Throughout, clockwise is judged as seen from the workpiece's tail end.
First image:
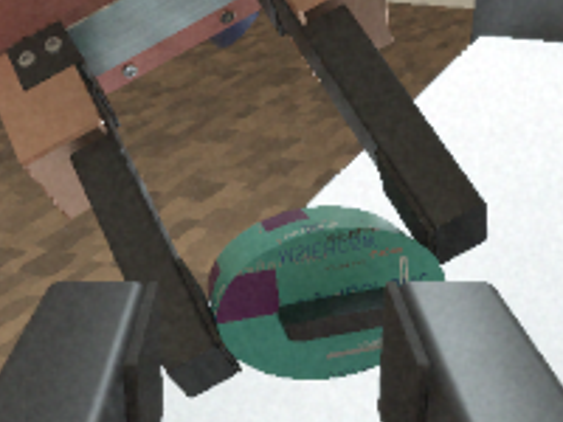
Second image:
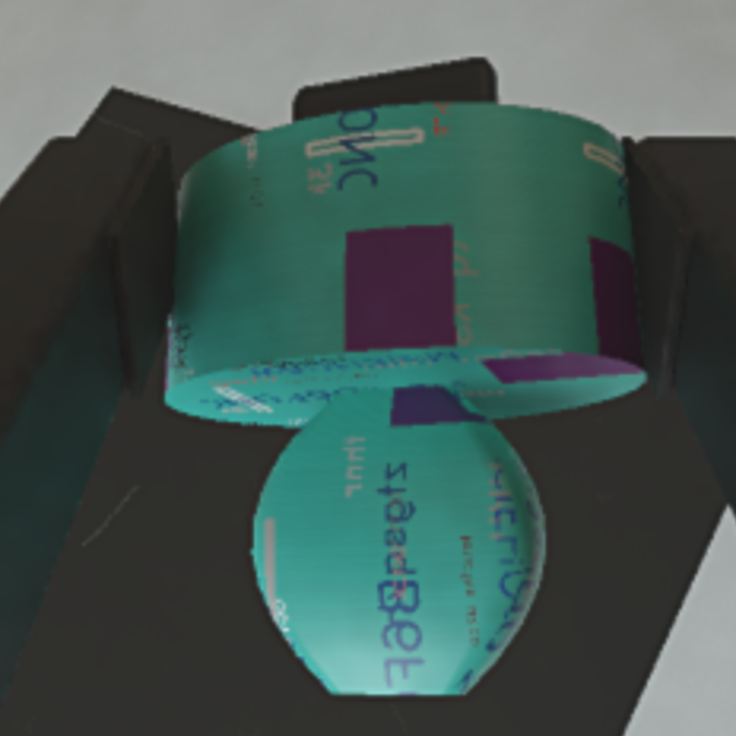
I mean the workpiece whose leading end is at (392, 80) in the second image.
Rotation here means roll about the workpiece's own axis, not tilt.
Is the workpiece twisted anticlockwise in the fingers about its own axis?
Yes
